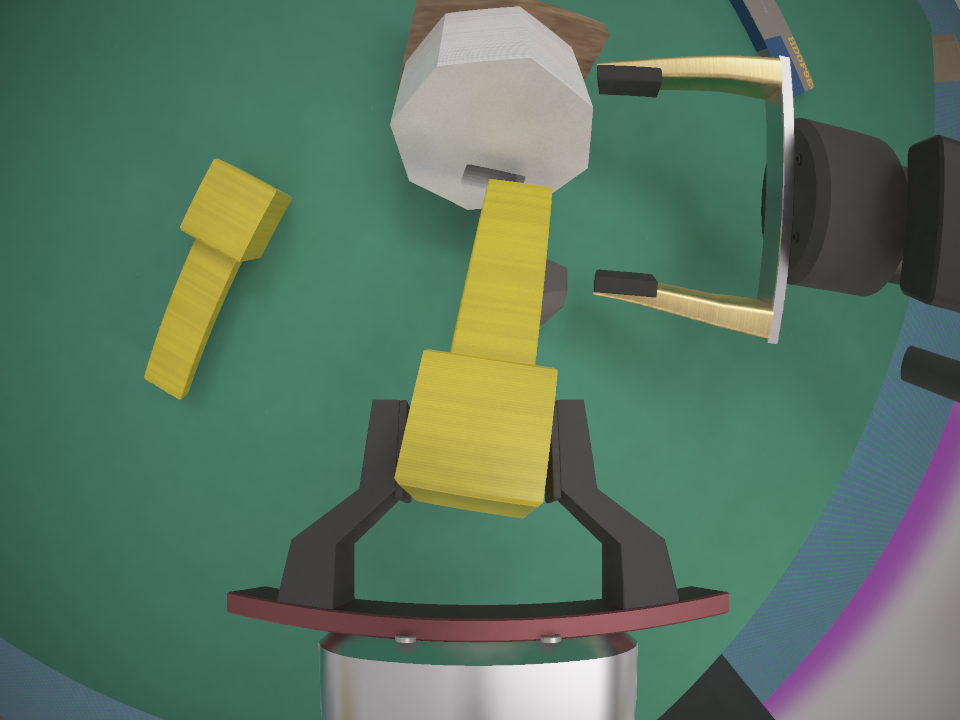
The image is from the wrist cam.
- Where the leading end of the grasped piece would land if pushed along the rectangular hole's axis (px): (518, 174)
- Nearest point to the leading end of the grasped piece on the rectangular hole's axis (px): (493, 197)

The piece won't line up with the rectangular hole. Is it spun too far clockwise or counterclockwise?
It's spun 16° too far counterclockwise.

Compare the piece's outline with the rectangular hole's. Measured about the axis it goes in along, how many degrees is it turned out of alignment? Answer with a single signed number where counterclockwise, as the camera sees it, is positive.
+16 degrees
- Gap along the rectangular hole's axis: 10.2 mm

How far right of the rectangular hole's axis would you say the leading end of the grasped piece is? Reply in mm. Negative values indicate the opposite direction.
10.2

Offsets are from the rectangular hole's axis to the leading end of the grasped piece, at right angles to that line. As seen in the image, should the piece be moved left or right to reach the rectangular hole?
Left
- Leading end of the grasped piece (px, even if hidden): (519, 192)

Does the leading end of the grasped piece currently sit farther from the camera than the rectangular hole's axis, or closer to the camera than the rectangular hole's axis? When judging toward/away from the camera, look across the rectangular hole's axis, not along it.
Closer

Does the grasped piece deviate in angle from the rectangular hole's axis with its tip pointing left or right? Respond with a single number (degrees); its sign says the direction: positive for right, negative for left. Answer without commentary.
9

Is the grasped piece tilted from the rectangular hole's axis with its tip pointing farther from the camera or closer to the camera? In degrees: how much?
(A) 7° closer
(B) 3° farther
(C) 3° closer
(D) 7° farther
B
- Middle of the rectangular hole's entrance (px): (492, 179)
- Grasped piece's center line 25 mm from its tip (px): (512, 239)
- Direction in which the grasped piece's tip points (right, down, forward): [0.16, -0.89, 0.43]
